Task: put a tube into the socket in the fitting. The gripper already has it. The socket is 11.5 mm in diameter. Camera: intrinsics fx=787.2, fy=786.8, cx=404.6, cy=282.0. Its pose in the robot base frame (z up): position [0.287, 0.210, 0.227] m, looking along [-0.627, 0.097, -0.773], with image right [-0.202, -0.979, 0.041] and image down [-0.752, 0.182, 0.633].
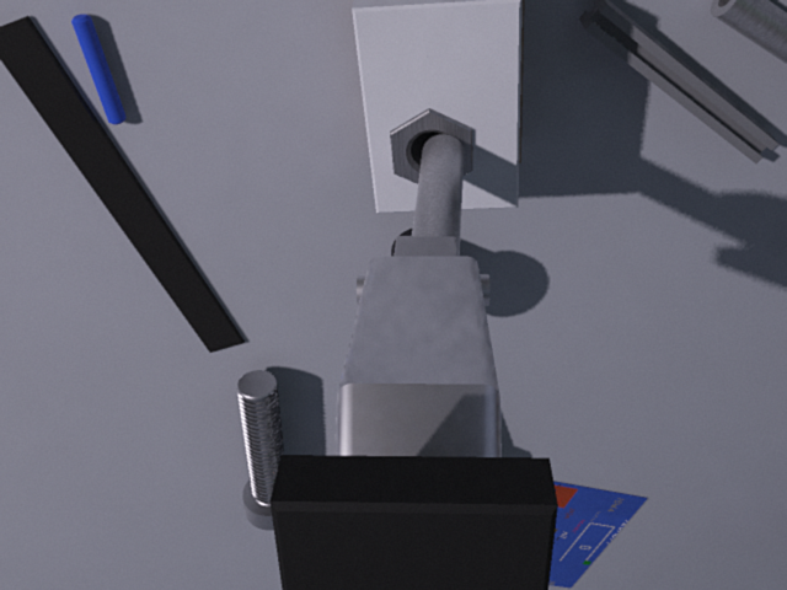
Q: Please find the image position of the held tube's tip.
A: (443, 153)

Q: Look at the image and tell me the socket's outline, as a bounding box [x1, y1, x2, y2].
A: [410, 134, 453, 171]

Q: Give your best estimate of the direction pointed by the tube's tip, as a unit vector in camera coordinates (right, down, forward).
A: [0.08, -0.63, 0.77]

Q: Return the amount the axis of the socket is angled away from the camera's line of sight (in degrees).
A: 30°

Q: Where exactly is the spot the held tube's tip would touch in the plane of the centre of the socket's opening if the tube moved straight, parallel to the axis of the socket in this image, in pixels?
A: (443, 152)

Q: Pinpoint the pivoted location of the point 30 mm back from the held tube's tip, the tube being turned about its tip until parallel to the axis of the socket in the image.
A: (442, 217)

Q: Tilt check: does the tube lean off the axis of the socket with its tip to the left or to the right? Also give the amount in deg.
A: right, 2°

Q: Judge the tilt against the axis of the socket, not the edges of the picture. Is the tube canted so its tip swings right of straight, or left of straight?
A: Right

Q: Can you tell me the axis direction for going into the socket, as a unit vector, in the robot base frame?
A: [-0.01, -0.08, -1.00]

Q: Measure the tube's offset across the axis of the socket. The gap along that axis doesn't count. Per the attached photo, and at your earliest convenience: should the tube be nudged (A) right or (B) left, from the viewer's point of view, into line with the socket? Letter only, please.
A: B

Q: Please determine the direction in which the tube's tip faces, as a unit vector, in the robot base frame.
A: [-0.02, -0.12, -0.99]

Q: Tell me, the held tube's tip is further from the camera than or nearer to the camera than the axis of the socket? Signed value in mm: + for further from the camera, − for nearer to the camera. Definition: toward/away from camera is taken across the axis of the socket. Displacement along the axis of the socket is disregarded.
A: -0.2

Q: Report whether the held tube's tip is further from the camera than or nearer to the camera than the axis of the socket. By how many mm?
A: nearer, 0.2 mm

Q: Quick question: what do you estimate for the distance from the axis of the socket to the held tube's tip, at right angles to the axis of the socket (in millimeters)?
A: 3.1 mm
